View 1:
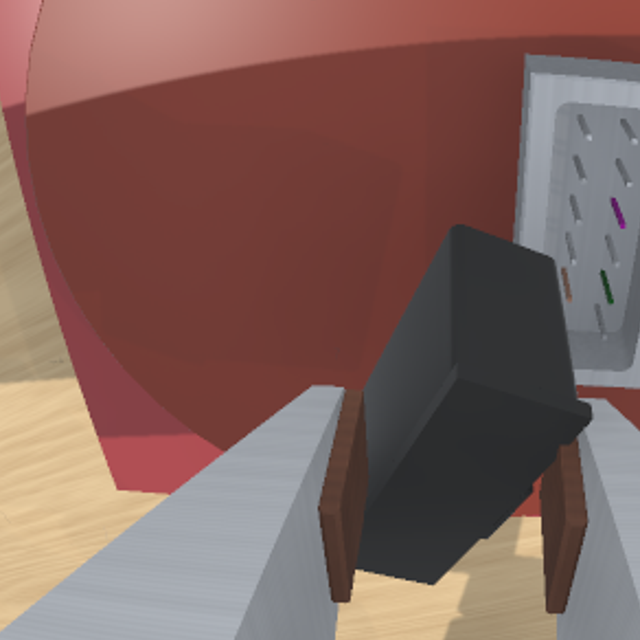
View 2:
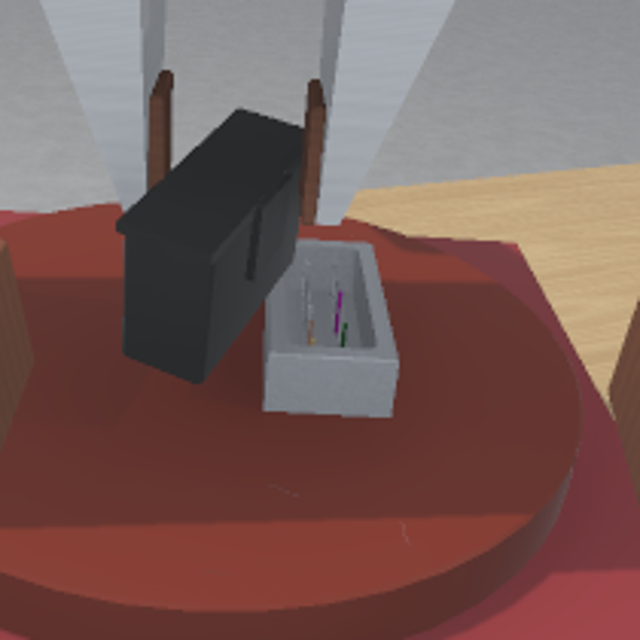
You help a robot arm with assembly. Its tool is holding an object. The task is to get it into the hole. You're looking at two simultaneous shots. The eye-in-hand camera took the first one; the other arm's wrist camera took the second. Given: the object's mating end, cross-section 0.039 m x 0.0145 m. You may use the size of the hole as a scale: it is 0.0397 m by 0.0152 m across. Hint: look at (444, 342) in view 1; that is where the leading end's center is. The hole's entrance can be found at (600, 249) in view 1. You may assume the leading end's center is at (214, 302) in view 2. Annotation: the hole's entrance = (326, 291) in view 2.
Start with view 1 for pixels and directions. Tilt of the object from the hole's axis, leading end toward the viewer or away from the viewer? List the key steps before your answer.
If it were straight, the object would be seen about 34° from end-on
It's seen about 45° from end-on
Its tail end leans 45 - 34 = 11° away from the viewer, so its leading end points toward the viewer
=> Toward
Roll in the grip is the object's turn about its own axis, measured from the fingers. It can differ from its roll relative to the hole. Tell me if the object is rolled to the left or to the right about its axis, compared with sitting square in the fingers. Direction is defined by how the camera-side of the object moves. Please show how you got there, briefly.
Across its leading end, its midline runs from (395, 327) to (491, 357)
Square in the fingers, that would run from (391, 342) to (496, 343)
So it's rolled about 23° to the right
=> Right
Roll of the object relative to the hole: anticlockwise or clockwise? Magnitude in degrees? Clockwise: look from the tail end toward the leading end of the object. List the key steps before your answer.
Across its leading end, its midline runs from (395, 327) to (491, 357)
Matched to the hole, that would run from (391, 342) to (496, 343)
So it's rolled about 23° clockwise
=> Clockwise, 23°
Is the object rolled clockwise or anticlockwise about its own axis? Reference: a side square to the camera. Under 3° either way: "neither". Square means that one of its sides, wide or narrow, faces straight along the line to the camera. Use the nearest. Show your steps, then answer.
Across its leading end, its midline runs from (395, 327) to (491, 357)
Square to the camera, that would run from (391, 342) to (496, 343)
So it's rolled about 24° clockwise
=> Clockwise
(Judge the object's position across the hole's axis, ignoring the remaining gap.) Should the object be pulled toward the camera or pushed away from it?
pulled
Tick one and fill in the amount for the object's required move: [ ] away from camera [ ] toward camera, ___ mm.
Toward camera, 10.5 mm
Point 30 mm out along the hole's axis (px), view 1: (638, 388)
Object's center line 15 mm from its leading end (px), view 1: (444, 428)
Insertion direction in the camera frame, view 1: [0.08, -0.65, 0.76]
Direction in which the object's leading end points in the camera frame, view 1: [0.03, -0.78, 0.63]
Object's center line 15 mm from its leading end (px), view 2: (221, 231)
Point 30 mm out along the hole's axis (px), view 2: (343, 137)
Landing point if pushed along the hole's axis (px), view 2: (213, 321)
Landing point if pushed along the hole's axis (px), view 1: (445, 327)
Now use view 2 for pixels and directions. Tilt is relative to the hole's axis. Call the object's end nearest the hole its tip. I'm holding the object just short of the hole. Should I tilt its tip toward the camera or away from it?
Toward the camera.
